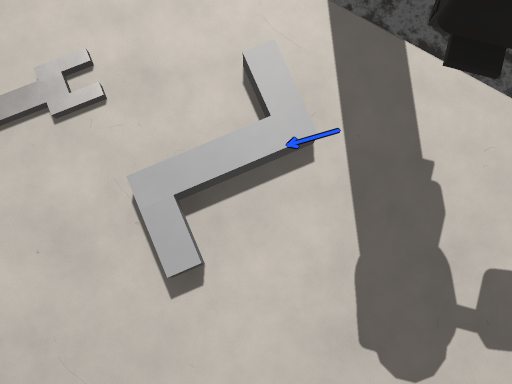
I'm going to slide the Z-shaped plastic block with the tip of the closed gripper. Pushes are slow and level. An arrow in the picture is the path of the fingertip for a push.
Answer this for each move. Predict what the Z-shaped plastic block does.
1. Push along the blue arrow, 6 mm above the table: It slides along with almost no turn.
